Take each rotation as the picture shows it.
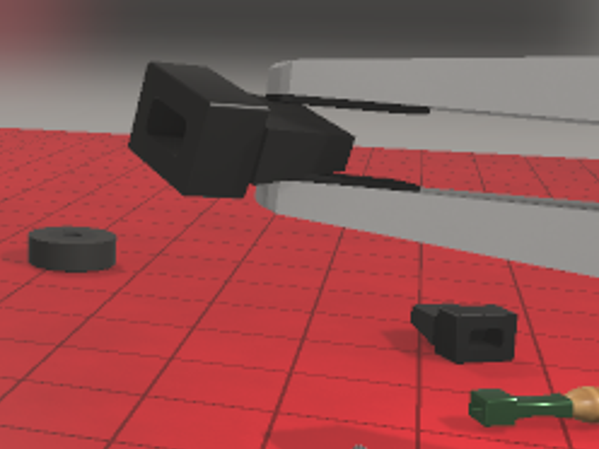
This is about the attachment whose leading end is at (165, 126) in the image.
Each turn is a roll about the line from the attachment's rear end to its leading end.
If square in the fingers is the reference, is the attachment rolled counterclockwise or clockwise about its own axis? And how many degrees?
clockwise, 17.2°
